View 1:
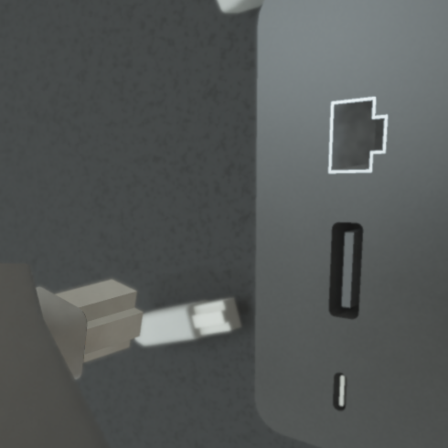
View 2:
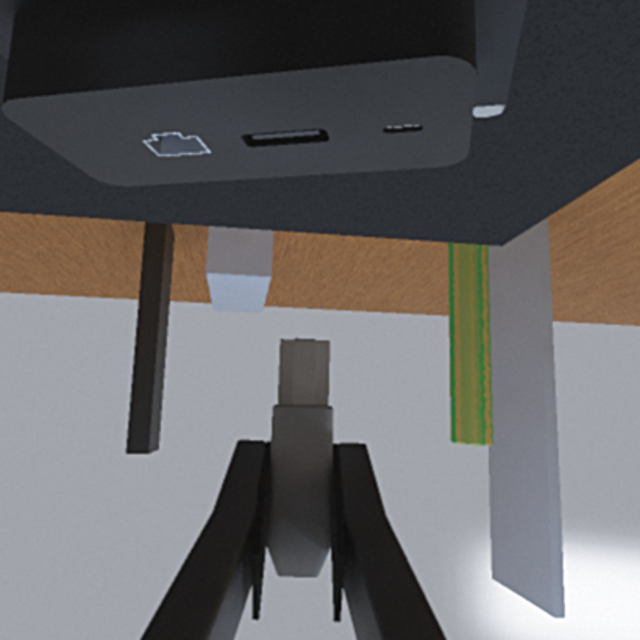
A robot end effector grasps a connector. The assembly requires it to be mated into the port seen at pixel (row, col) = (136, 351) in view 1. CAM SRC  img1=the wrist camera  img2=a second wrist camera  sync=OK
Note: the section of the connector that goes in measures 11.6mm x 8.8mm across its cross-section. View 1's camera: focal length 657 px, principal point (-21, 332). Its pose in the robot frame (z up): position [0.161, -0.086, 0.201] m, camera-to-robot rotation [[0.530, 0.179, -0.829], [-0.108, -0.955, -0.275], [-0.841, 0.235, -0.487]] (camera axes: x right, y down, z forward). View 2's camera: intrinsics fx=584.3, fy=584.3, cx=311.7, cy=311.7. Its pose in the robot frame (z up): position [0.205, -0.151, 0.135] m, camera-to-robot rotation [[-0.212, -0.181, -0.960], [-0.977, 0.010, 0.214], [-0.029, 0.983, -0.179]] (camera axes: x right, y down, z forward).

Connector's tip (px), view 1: (121, 313)
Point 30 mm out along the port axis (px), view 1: (248, 152)
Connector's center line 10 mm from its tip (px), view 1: (81, 325)
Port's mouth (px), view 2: (177, 146)
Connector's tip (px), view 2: (305, 341)
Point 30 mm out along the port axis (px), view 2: (167, 273)
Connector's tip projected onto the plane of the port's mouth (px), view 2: (310, 171)
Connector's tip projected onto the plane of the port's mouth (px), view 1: (263, 270)
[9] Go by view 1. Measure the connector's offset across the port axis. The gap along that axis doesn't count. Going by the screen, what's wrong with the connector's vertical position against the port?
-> It's low
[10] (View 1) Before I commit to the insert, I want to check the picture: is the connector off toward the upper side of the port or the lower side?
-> It's off toward the lower side in the picture.
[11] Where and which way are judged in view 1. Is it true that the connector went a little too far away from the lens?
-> Yes
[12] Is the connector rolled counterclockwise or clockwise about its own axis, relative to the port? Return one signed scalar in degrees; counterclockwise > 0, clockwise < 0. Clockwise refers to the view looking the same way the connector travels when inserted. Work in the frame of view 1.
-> -13.1
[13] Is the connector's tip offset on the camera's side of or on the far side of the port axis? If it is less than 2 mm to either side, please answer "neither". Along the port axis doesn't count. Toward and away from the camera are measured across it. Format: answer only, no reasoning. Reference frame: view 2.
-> Far side
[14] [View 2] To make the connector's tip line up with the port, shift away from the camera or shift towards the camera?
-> Towards
